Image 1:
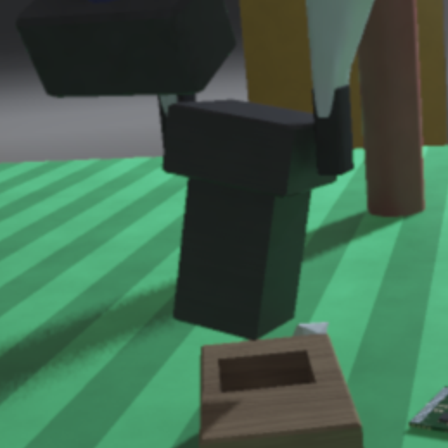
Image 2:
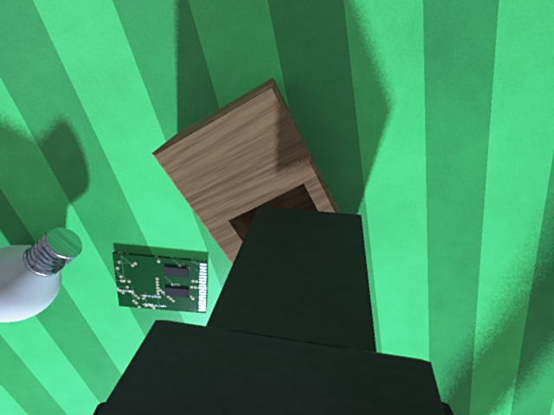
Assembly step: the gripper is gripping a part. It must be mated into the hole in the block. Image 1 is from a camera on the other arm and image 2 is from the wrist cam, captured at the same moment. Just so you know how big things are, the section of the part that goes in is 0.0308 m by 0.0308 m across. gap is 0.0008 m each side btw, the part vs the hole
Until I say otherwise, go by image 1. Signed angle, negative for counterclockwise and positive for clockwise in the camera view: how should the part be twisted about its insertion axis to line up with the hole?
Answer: -28.3°
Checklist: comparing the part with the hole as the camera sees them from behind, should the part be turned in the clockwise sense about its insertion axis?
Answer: No
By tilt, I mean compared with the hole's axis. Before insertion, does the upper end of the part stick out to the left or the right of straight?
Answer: right
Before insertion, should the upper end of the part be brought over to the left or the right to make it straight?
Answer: left
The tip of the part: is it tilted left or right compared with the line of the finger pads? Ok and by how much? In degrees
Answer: 10.3° left
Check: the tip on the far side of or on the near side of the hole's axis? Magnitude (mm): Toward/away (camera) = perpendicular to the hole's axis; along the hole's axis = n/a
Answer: 3.3 mm to the near side
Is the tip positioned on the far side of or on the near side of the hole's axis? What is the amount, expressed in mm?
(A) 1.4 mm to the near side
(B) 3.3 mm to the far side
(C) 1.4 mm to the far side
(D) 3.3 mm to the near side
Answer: D
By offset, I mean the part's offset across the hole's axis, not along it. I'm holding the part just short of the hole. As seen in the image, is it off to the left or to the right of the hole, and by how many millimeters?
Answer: To the left, 8.8 mm
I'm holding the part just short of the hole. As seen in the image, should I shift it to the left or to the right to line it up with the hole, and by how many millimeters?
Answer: To the right, 8.8 mm
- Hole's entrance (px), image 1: (265, 370)
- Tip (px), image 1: (234, 320)
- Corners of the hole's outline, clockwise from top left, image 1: (217, 358), (306, 349), (316, 383), (219, 393)
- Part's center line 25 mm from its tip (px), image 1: (243, 249)
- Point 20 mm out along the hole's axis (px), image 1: (260, 316)
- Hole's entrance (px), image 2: (284, 235)
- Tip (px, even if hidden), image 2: (306, 248)
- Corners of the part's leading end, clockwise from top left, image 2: (262, 207), (357, 215), (346, 286), (264, 276)
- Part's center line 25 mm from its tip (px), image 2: (297, 308)
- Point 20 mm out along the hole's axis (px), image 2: (286, 265)
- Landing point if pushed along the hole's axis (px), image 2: (301, 219)
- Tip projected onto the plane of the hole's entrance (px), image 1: (239, 376)
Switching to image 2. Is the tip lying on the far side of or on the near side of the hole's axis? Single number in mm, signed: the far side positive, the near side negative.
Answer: -6.1
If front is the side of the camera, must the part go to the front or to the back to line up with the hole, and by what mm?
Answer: To the back, 6.1 mm.
